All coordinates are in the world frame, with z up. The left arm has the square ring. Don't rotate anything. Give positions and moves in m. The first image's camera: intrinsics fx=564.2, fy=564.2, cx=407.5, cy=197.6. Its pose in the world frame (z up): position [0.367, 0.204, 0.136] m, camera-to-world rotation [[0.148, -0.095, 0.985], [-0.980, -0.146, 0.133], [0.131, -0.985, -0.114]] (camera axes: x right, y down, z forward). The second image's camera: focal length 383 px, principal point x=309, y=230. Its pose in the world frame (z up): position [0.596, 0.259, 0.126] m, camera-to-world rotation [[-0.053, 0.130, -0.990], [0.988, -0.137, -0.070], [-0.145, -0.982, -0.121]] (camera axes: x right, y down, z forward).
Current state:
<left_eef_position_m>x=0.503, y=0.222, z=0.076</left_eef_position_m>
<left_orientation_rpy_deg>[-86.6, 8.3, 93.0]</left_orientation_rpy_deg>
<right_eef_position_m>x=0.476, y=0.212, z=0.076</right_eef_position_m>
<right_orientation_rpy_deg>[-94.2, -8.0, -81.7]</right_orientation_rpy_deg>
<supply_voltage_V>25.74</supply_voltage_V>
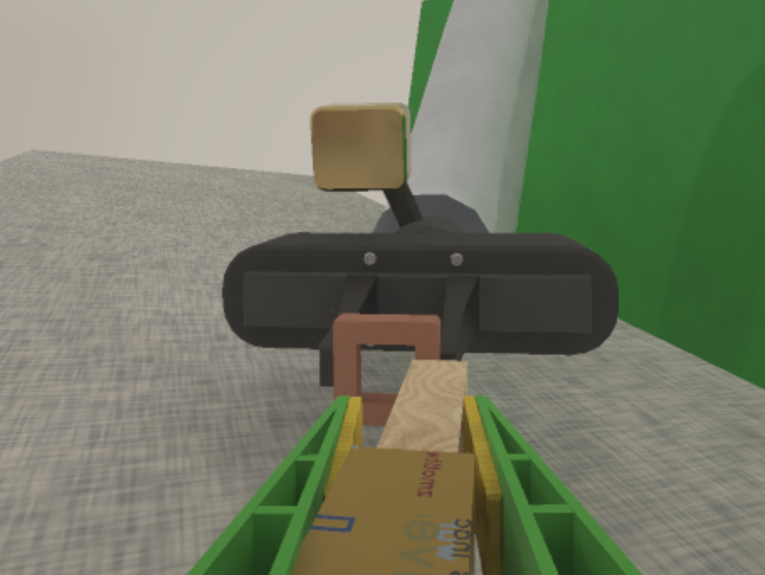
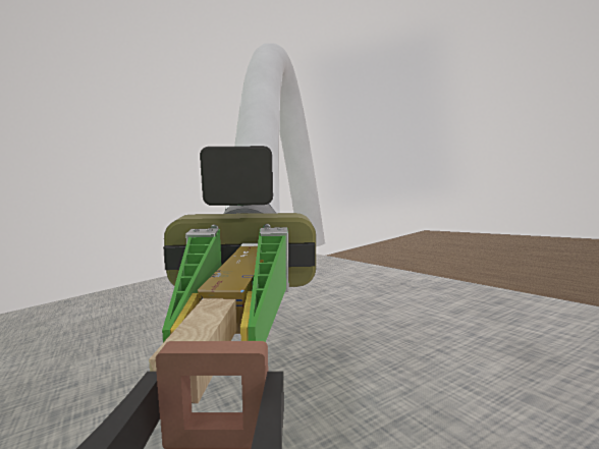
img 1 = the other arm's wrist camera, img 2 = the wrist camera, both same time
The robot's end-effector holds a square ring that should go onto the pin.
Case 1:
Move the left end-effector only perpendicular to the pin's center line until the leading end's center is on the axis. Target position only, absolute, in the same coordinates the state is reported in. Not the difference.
x=0.503, y=0.208, z=0.077
